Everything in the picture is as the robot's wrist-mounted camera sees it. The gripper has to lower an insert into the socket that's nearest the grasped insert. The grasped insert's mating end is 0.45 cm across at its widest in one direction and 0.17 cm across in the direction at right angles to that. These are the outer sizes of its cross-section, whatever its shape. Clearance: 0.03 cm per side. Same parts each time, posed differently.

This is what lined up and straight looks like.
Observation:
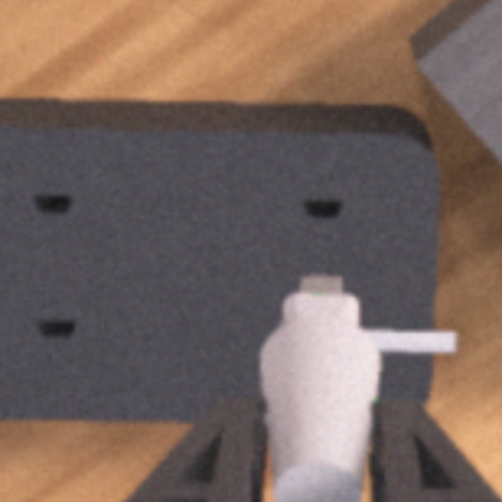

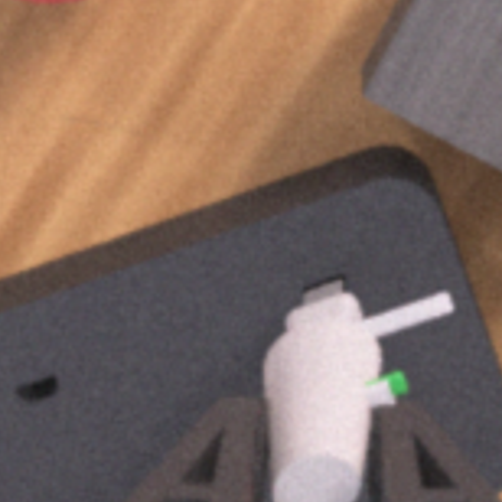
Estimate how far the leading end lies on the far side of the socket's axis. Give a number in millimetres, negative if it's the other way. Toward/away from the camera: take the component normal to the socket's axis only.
-0.1
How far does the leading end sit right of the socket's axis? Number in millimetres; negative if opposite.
0.0
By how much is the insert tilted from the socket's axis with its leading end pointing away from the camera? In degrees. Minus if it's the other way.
0.0
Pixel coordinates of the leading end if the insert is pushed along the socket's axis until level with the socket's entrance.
(325, 289)
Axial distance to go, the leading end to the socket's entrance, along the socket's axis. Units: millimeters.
0.2 mm
